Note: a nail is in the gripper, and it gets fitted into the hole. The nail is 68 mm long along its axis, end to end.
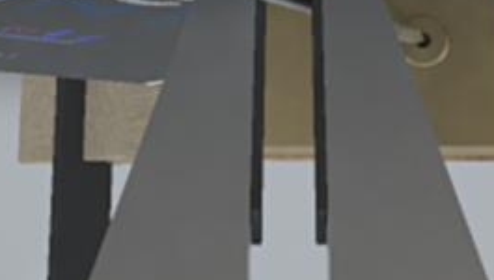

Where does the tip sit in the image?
(422, 39)

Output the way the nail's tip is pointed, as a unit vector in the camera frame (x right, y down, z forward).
[0.51, 0.15, 0.85]

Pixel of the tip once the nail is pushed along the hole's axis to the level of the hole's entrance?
(423, 40)

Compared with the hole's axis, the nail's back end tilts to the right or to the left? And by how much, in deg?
19° left

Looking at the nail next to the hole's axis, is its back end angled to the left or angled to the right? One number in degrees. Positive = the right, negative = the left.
-19

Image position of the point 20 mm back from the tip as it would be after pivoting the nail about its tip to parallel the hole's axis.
(408, 16)

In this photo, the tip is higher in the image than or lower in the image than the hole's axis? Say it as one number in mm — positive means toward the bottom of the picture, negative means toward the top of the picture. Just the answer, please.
0
